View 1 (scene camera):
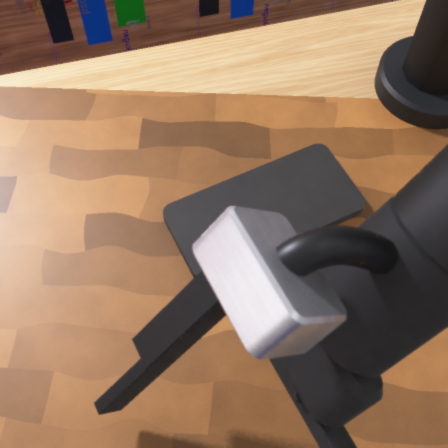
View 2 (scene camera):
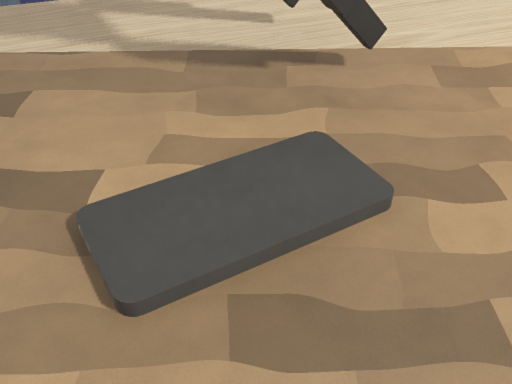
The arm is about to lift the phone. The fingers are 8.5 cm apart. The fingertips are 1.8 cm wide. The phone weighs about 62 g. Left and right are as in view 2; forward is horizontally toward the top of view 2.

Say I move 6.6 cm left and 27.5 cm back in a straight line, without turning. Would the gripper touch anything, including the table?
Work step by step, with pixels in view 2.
Path of the gripper's tip: (334, 17) to (230, 319)
Height above the table: 2.3 cm to 2.3 cm
Nothing is in the way.
Answer: No
